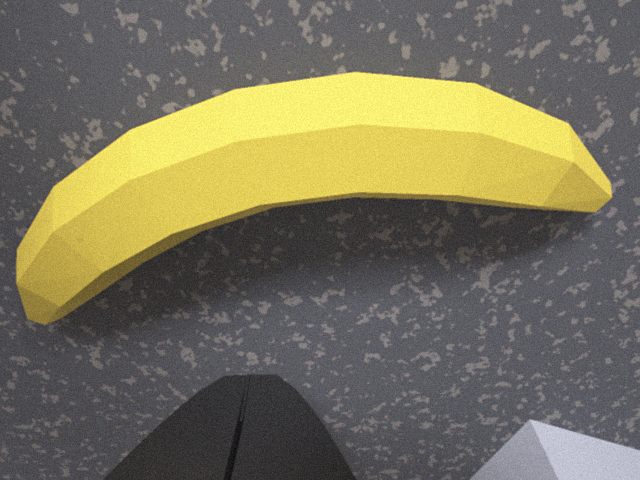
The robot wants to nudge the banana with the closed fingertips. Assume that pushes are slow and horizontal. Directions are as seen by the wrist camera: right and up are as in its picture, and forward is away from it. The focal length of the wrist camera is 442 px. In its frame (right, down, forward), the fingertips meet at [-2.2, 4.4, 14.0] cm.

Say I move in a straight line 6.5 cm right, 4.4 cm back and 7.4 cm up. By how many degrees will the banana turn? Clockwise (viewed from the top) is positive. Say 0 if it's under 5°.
-18
